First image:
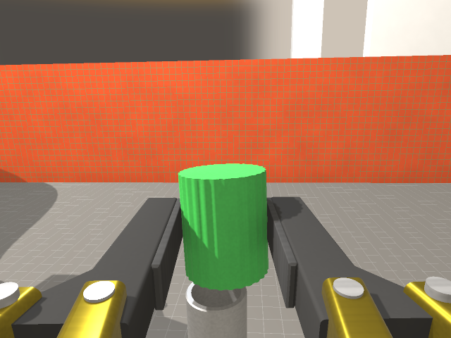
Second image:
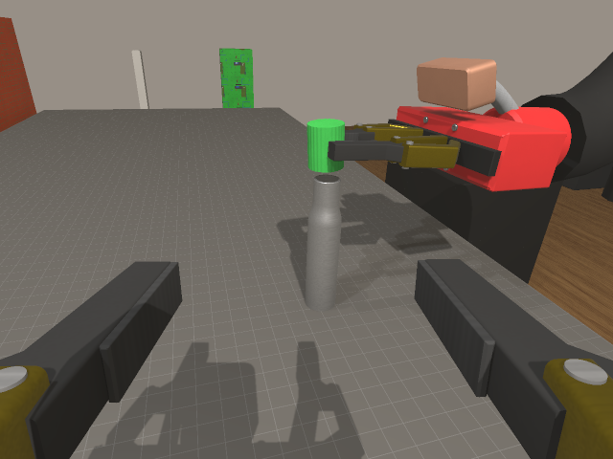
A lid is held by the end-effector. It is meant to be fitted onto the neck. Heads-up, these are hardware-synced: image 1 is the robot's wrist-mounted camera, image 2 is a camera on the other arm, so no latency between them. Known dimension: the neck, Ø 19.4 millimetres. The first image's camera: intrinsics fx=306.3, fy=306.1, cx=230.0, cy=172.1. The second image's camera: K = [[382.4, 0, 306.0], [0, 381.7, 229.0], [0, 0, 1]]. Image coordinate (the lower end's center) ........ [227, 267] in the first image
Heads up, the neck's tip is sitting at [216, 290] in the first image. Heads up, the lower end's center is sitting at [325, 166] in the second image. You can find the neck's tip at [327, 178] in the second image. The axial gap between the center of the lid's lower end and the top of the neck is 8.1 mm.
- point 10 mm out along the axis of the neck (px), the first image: [215, 262]
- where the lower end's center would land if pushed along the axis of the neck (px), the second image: [325, 177]
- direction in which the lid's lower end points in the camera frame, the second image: [0.03, 0.87, 0.48]
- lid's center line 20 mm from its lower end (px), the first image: [223, 205]
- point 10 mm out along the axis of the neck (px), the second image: [328, 165]
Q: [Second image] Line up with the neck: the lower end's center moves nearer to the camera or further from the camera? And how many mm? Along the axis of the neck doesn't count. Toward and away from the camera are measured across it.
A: 3.2 mm nearer
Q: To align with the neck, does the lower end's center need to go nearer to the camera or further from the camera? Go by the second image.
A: nearer
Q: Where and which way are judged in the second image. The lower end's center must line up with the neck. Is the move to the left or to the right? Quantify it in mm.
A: 1.5 mm right
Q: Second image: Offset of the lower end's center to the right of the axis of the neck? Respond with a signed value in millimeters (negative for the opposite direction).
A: -1.5
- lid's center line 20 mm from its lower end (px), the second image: [325, 138]
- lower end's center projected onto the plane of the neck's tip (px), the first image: [227, 290]
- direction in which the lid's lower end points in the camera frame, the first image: [0.05, 0.98, 0.18]
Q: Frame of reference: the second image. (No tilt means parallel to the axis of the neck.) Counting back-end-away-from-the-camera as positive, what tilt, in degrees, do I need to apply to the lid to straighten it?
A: 3 degrees
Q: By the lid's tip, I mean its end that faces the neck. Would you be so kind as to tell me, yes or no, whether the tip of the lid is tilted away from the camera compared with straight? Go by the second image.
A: Yes
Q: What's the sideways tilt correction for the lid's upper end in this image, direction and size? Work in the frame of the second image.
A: Right, 3°
